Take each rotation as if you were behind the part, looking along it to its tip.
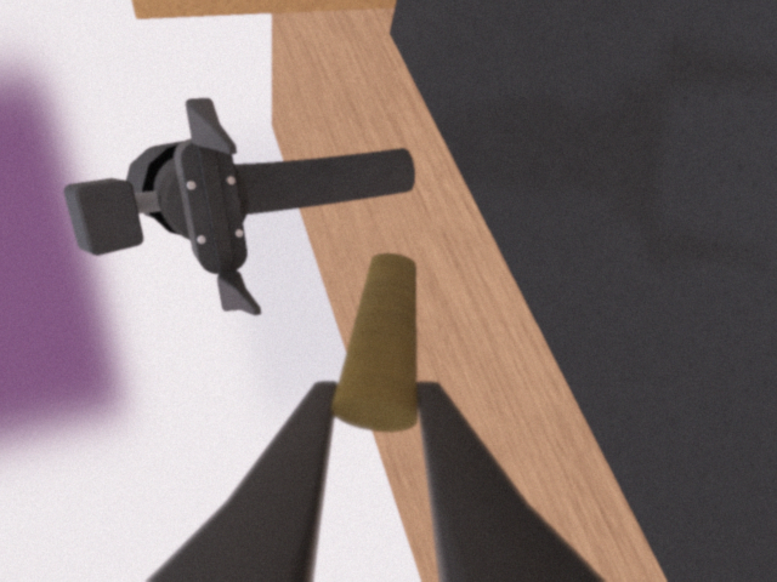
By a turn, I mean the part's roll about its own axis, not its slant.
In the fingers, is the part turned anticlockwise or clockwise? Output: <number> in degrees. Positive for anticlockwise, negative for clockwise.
-7.0
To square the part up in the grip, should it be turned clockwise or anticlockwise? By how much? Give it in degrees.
Anticlockwise, 7.0°
